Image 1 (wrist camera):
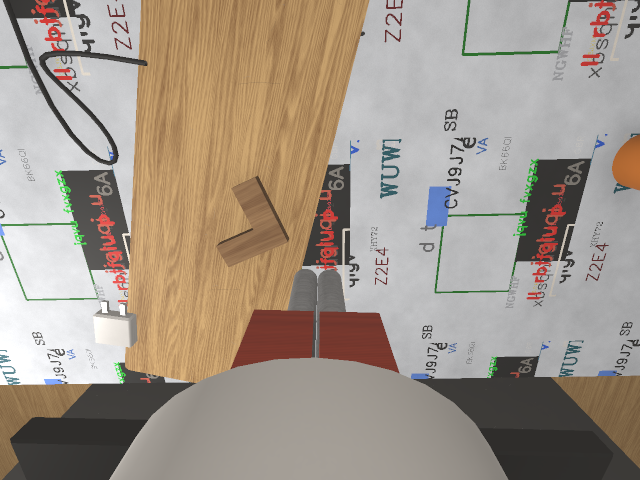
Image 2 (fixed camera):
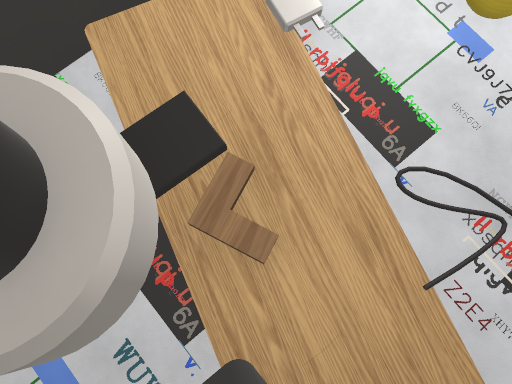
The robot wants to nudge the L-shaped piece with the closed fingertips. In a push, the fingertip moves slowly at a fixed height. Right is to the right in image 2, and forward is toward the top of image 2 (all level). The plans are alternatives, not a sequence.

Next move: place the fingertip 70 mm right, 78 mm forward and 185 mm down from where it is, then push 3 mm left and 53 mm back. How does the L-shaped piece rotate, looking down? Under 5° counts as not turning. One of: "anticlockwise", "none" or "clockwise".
clockwise

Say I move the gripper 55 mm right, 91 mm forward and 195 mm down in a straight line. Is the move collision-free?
No.

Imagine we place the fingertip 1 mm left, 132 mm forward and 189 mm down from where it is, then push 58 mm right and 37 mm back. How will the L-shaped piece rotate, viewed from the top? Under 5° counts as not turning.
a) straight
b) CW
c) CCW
b

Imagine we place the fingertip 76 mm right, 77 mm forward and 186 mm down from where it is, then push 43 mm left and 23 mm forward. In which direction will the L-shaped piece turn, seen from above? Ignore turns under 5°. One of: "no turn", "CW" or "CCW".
CCW

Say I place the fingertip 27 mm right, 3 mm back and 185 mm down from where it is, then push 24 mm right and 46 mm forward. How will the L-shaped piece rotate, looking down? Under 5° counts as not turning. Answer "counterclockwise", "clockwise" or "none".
counterclockwise

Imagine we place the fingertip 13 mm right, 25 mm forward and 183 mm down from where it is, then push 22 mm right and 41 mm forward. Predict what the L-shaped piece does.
It slides, and turns clockwise by about 30° (seen from above).

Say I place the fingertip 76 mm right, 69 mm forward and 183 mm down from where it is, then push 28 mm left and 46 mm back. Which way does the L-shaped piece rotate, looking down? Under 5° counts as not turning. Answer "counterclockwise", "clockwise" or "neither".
clockwise

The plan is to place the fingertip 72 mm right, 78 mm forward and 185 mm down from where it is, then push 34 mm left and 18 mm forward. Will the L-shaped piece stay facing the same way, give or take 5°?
No
